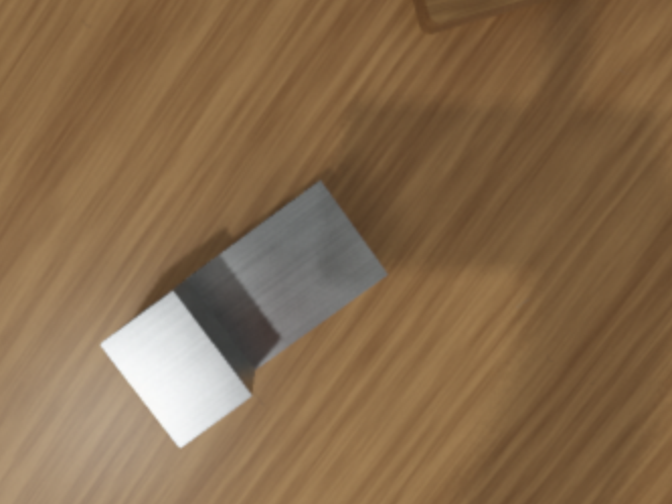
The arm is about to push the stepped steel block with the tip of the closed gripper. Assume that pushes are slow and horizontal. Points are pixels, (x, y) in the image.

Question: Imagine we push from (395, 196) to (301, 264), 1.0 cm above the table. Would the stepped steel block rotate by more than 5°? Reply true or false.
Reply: false
